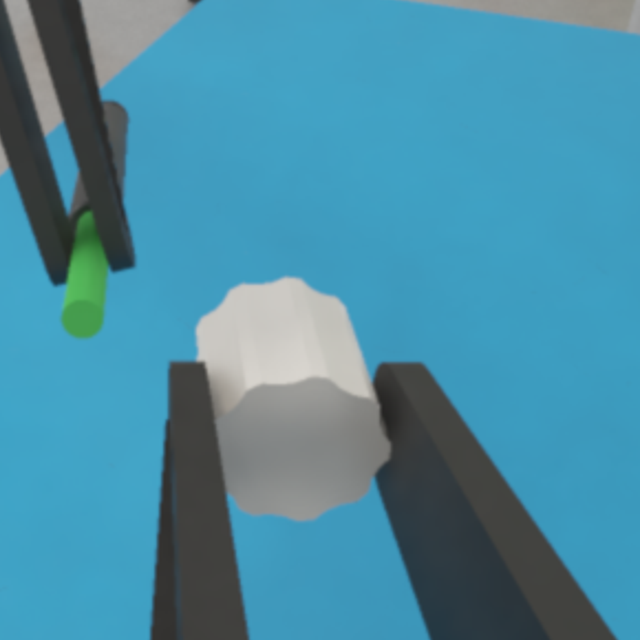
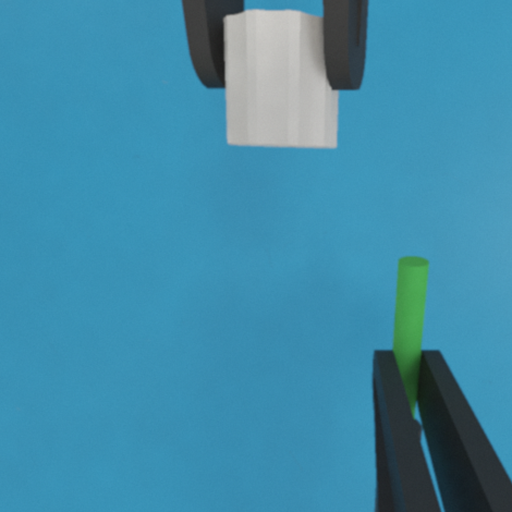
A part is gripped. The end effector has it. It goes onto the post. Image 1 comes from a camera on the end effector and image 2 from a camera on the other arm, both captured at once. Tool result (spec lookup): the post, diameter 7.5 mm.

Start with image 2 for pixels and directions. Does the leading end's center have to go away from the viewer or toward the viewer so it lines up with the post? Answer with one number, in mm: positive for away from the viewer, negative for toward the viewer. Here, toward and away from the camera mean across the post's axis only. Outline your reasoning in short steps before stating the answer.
Image 2: leading end at [282, 146], post at [413, 261]
Image 1: leading end at [273, 345], post at [82, 319]
Let g be the gap along the axis, d the offset away from image 2's camera, and s the offset to the right in image 2
s ≈ -30.6 mm
In image 2 it looks 23.0 mm out along the axis: 0.94 g + 0.35 d + 0.05 s = 23.0
In image 1 it looks 0.1 mm out along the axis: 0.41 g + 0.86 d + 0.31 s = 0.1
Solving: g = 26.7 mm, d = -1.6 mm
So: 1.6

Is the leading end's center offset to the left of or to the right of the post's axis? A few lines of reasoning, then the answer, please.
Leading end at [282, 146], post at [413, 261]
Gap along the axis ≈ 26.7 mm
Pushed straight on, it lands at [286, 261]
Its miss has a component of 126.9 px to the left
Scale that way ≈ 4.14 px/mm
Offset = 126.9 / 4.14 = 30.7 mm
So: Left

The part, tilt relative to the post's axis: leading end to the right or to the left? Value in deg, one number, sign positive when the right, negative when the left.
-1

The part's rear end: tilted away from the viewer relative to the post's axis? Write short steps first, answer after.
If it were straight, the part would be seen about 82° from end-on
It's seen about 91° from end-on
Its rear end leans 91 - 82 = 9° away from the viewer, so its leading end points toward the viewer
So: Yes
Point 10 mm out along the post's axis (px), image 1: [79, 344]
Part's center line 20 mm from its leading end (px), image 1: [293, 433]
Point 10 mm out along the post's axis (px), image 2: [416, 220]
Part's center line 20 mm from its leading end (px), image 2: [282, 44]
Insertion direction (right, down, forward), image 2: [0.00, 0.90, 0.44]
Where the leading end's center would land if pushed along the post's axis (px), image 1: [254, 277]

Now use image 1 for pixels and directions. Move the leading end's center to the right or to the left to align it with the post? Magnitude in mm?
Left, 30.1 mm

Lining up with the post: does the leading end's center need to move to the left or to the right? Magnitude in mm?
Left, 30.1 mm
